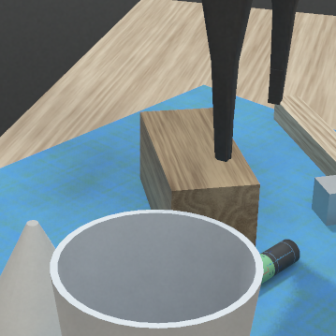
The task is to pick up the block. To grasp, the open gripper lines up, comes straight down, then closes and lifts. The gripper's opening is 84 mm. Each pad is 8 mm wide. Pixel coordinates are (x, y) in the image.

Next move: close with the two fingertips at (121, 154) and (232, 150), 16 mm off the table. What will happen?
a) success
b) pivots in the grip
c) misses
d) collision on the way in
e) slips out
e
